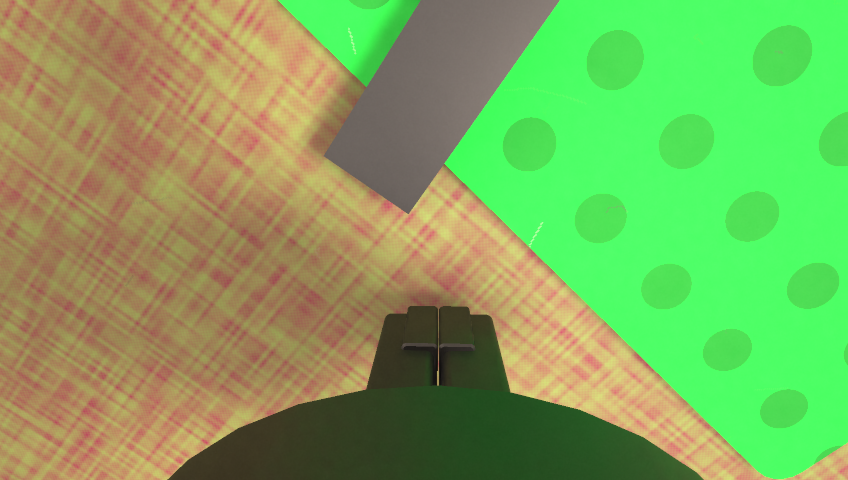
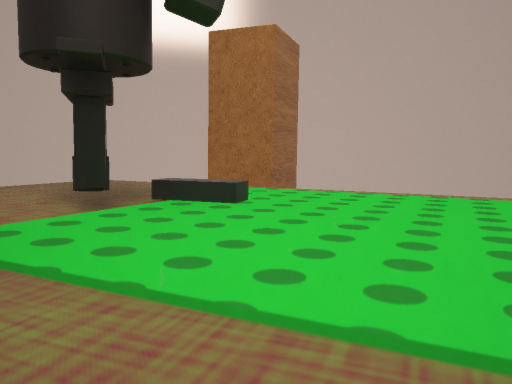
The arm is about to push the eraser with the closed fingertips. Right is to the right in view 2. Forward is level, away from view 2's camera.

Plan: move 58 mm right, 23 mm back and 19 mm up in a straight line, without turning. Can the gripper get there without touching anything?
Yes
